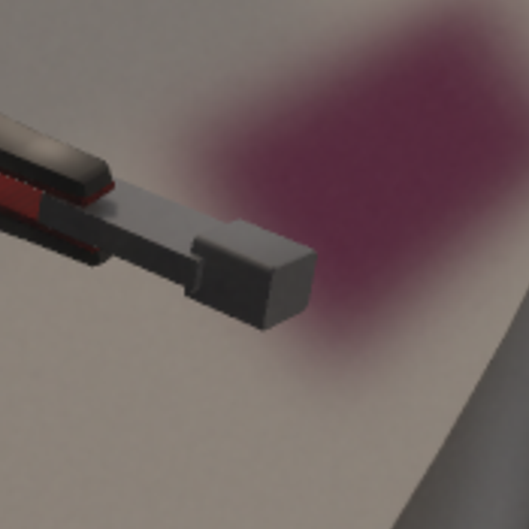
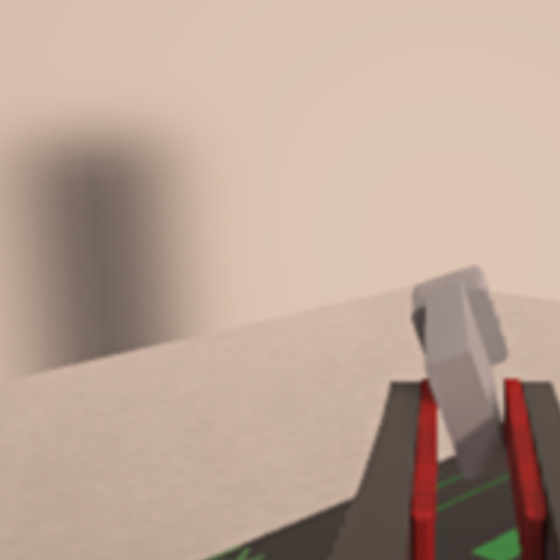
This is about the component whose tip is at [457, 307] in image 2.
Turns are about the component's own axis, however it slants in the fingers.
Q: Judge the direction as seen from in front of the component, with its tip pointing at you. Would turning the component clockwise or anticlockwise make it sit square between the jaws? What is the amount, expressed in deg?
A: anticlockwise, 19 degrees
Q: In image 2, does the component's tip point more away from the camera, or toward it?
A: away
